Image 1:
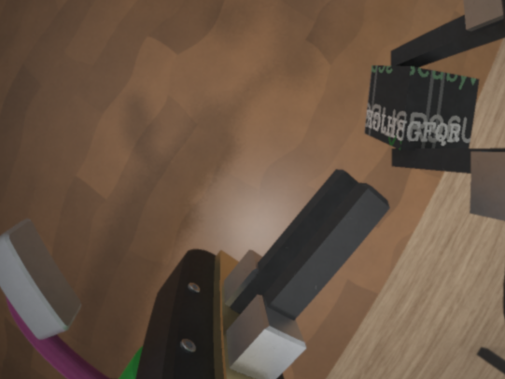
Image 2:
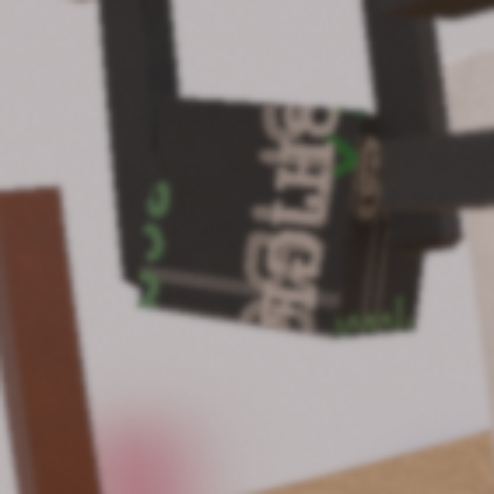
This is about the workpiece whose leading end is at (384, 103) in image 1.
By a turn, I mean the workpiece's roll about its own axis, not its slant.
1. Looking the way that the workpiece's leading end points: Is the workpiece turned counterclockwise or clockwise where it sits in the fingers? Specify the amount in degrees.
Counterclockwise, 14 degrees
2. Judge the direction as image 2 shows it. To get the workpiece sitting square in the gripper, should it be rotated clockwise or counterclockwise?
Counterclockwise
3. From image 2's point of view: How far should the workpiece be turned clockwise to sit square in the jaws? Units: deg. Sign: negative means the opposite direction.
-14
